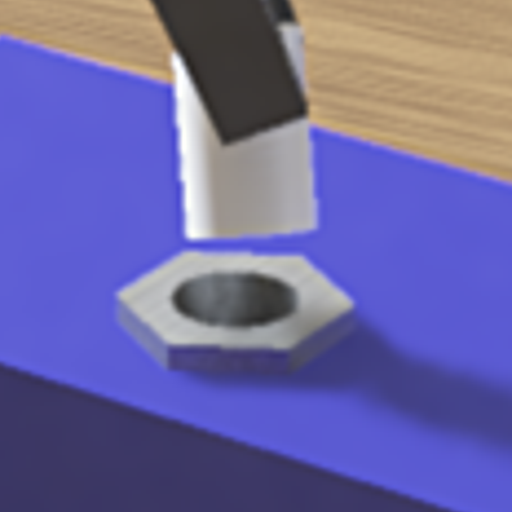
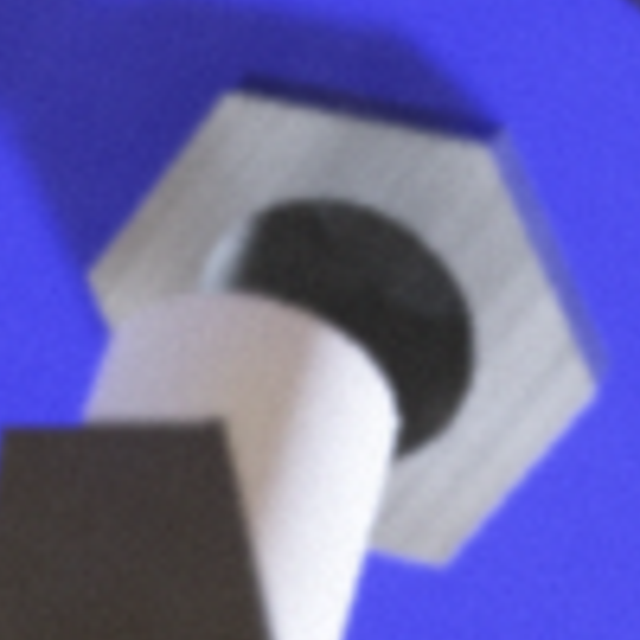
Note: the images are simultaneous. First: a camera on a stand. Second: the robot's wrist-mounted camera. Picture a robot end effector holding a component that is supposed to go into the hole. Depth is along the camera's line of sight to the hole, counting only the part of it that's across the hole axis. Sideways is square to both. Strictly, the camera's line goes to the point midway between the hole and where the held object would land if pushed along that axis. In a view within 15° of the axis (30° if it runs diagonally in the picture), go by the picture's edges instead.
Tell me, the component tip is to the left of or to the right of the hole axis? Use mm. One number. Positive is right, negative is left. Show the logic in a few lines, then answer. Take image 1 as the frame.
Tip at (252, 231), hole at (235, 299)
Gap along the axis ≈ 7.0 mm
Pushed straight in, it lands at (252, 298)
Its miss has a component of 16.4 px right
Scale that way ≈ 10.56 px/mm
Offset = 16.4 / 10.56 = 1.6 mm
Answer: 1.6

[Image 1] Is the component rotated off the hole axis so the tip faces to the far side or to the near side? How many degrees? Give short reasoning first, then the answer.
If it were straight, the component would be seen about 64° from end-on
It's seen about 86° from end-on
Its rear end leans 86 - 64 = 22° to the far side, so its tip points to the near side
Answer: 22° to the near side

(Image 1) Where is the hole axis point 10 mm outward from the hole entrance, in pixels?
(236, 203)

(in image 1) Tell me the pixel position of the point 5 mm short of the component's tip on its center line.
(248, 178)

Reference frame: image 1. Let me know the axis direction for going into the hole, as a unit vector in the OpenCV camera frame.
[-0.05, 0.87, 0.50]

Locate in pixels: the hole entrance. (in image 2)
(335, 333)

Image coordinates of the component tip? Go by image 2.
(246, 399)

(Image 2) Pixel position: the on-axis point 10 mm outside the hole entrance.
(259, 433)

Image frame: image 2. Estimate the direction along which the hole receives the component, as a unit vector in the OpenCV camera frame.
[0.36, -0.30, 0.88]

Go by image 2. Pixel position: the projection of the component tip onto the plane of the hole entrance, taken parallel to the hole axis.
(300, 330)

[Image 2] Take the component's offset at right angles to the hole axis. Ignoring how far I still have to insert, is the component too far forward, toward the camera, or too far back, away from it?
It's too far back.

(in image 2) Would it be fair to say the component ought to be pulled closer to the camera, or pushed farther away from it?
pulled
